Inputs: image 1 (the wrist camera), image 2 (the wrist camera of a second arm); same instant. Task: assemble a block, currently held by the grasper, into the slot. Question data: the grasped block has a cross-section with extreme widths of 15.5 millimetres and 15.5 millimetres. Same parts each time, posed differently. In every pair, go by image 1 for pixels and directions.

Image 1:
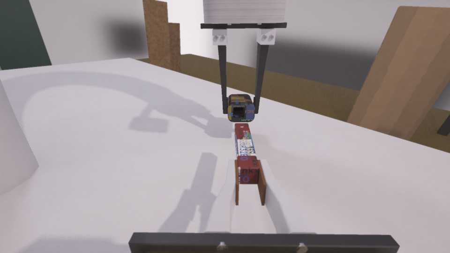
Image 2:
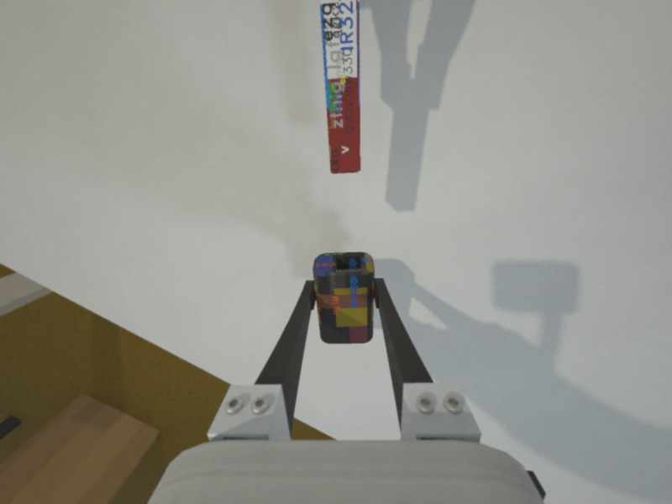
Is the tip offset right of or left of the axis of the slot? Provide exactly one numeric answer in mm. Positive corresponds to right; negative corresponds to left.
0

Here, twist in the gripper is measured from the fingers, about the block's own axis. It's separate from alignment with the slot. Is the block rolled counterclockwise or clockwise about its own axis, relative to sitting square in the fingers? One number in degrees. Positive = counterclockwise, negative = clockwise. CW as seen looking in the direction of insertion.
0

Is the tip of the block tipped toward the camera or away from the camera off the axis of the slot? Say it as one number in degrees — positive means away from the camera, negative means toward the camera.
0

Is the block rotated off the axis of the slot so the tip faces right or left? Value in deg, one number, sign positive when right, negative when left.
0

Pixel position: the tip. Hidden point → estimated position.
(241, 129)

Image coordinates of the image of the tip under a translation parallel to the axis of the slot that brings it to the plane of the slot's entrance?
(238, 112)

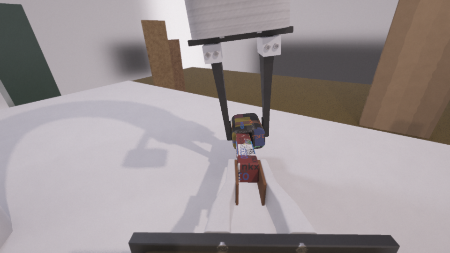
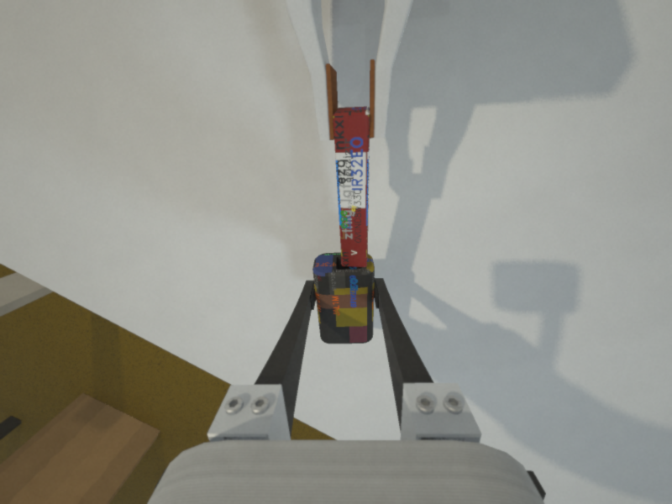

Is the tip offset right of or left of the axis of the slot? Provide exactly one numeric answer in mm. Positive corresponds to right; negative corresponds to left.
-4

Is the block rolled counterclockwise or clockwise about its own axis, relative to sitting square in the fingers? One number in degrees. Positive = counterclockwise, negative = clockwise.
0

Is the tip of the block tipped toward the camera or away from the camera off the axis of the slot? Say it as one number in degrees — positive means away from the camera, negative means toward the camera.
8

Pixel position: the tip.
(242, 139)

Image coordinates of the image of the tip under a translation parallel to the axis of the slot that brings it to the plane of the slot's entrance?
(242, 138)
